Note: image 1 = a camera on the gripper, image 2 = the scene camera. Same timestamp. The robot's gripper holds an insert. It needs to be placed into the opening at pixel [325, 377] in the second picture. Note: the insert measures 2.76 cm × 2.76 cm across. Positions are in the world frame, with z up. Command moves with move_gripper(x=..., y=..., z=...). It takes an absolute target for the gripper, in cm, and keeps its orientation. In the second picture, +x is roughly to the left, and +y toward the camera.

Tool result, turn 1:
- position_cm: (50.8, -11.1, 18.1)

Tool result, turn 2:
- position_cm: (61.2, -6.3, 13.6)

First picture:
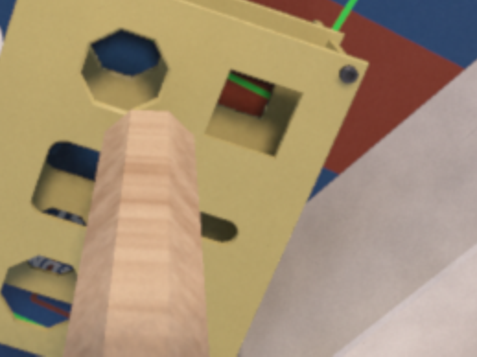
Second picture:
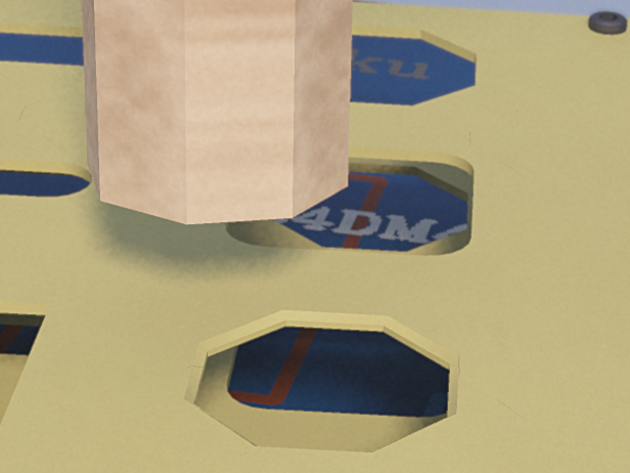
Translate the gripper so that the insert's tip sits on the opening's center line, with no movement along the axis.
move_gripper(x=59.8, y=-5.0, z=13.6)
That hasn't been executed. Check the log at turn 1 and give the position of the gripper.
(50.8, -11.1, 18.1)
